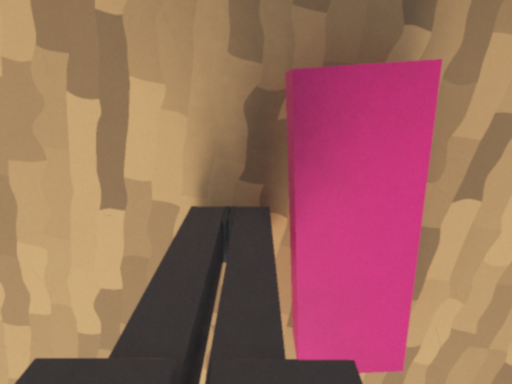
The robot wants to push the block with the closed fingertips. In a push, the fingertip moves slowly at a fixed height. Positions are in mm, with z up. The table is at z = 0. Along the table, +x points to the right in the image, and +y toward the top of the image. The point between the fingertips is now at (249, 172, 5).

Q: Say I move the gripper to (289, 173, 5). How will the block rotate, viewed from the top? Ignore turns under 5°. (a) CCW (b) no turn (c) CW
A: b

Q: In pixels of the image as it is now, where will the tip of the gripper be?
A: (331, 222)

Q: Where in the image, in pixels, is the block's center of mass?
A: (347, 231)

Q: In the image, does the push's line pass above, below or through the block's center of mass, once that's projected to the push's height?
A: Through it

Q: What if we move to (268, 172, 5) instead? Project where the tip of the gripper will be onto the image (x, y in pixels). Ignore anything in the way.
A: (280, 225)

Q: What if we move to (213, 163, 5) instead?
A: (142, 244)

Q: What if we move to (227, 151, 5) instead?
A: (179, 270)
